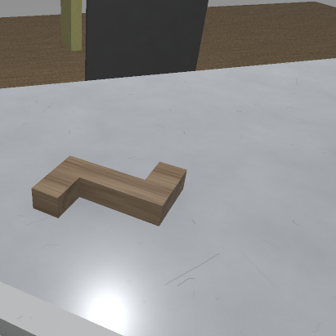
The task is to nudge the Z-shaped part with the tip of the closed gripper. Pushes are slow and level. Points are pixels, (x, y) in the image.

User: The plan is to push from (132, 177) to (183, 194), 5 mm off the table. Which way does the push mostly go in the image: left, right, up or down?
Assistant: right

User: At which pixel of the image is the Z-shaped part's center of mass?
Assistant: (111, 188)

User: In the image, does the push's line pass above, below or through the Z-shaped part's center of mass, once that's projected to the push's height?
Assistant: Above it

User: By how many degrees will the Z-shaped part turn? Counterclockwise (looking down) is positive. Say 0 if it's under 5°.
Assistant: -21
